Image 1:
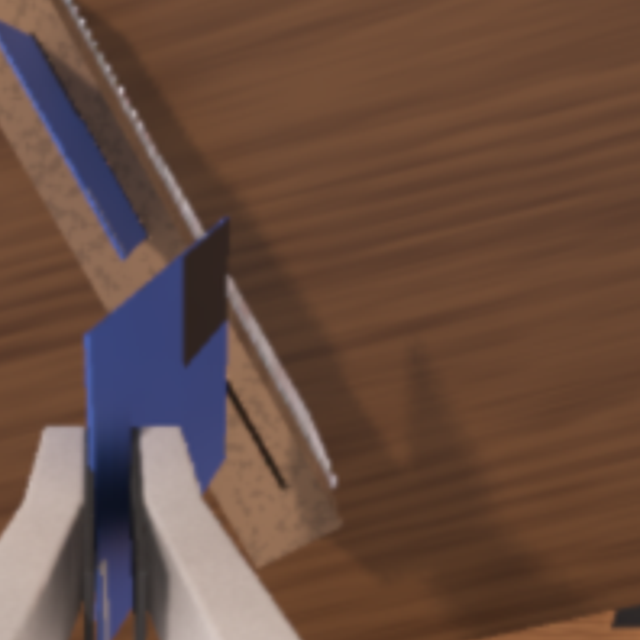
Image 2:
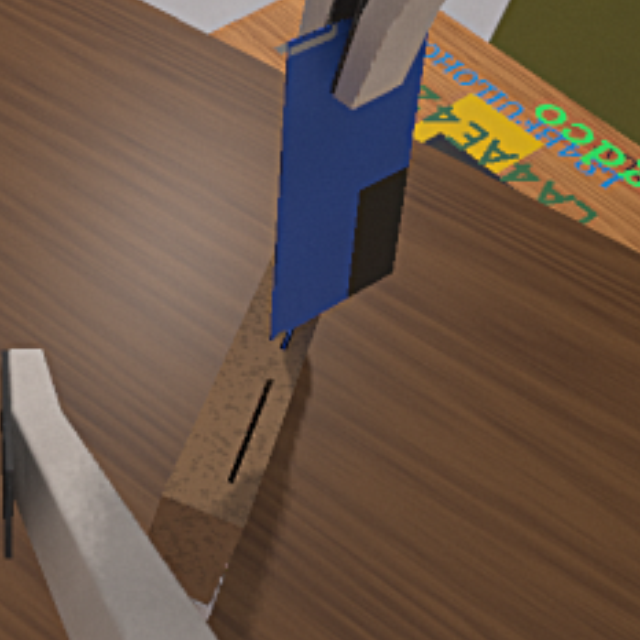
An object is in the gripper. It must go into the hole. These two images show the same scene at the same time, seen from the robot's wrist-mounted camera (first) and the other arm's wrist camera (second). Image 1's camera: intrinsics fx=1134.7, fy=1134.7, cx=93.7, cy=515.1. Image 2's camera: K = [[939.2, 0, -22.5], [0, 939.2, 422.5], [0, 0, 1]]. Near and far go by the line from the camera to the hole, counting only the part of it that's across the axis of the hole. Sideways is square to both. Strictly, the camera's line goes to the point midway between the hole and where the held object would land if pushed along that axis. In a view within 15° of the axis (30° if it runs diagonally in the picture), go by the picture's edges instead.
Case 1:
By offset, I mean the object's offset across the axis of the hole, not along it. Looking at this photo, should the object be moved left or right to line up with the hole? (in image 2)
It should be moved left.
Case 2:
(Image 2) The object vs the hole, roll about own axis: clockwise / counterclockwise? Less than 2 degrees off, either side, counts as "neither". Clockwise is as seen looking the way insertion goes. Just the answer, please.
clockwise
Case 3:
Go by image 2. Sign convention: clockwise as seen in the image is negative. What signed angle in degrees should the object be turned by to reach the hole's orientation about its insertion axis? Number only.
30
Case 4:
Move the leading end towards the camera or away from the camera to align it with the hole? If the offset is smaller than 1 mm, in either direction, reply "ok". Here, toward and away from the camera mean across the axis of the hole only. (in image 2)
towards
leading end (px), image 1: (225, 342)
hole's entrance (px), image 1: (234, 399)
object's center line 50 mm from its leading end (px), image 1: (160, 423)
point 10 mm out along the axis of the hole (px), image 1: (234, 408)
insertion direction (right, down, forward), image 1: [0.12, -0.32, 0.94]
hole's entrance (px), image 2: (252, 427)
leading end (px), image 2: (333, 305)
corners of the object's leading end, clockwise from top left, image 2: (272, 338), (387, 274), (390, 275), (275, 339)
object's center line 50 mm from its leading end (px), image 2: (350, 148)
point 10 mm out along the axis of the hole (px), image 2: (261, 404)
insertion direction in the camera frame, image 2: [-0.09, 0.71, 0.69]
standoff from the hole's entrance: 40 mm
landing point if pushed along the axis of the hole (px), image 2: (291, 401)
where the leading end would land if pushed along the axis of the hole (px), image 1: (227, 315)
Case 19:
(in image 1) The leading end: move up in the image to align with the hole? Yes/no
no
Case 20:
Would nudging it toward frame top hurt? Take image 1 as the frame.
Yes
